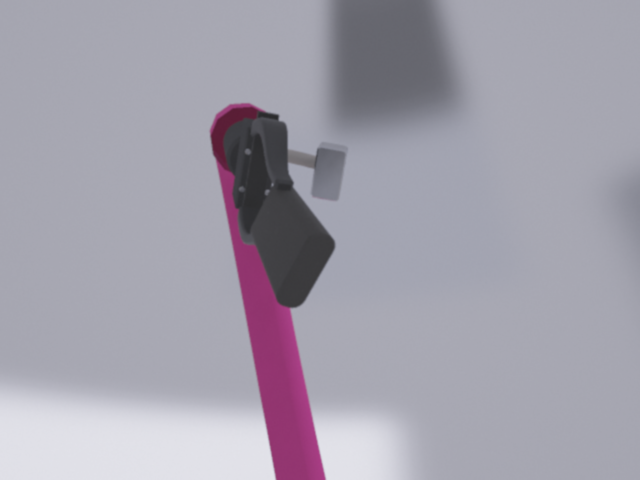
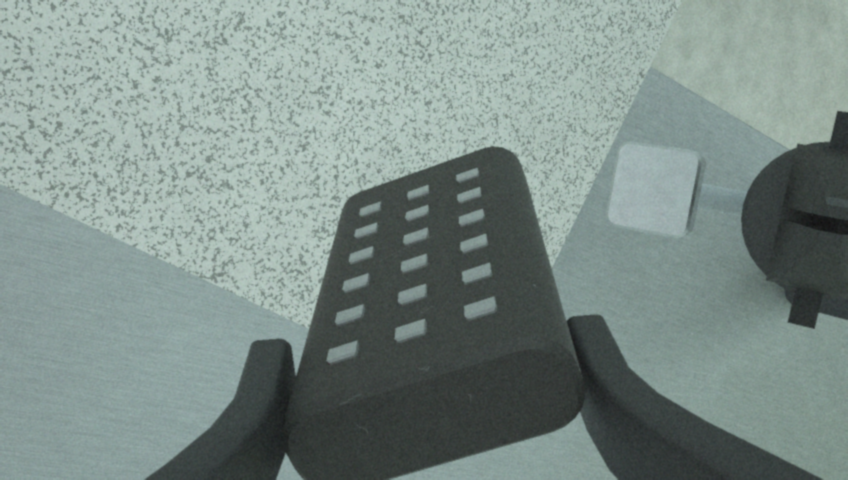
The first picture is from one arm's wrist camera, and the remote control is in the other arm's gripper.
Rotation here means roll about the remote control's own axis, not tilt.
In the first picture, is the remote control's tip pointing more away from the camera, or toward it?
Toward
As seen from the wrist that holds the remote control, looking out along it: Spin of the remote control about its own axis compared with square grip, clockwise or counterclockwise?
Counterclockwise
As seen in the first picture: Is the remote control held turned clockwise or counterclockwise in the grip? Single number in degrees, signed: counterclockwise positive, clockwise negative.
-17
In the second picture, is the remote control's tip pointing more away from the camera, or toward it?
Away
